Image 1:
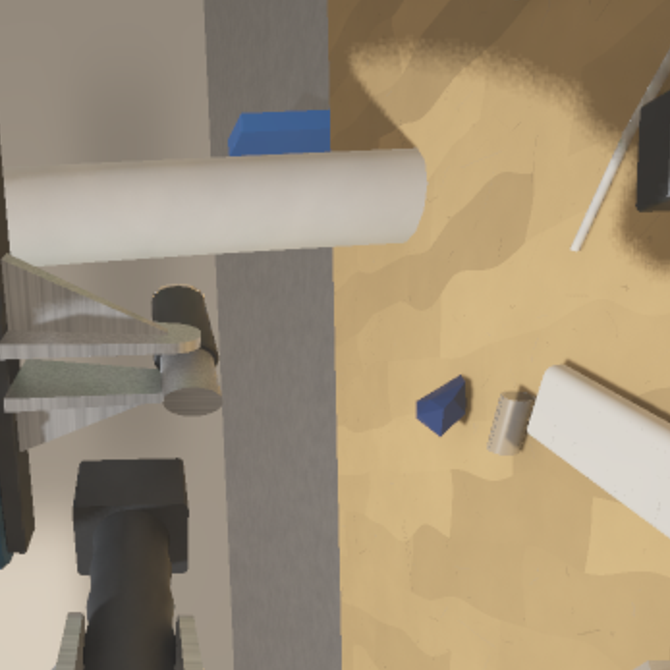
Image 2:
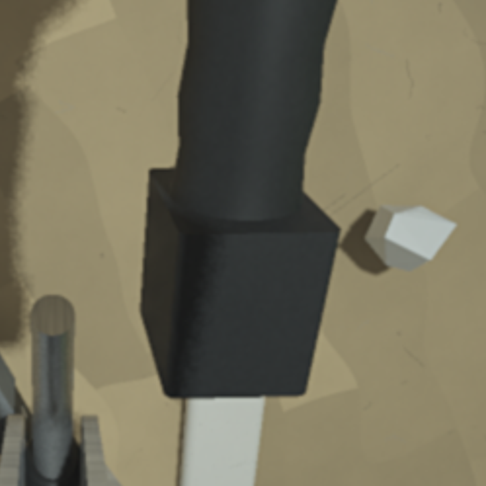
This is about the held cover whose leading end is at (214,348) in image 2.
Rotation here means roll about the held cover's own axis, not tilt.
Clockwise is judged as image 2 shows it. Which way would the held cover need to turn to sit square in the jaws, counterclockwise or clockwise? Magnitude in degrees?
3 degrees clockwise
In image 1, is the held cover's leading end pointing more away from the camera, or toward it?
away
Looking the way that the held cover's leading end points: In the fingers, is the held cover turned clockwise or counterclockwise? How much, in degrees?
3 degrees counterclockwise
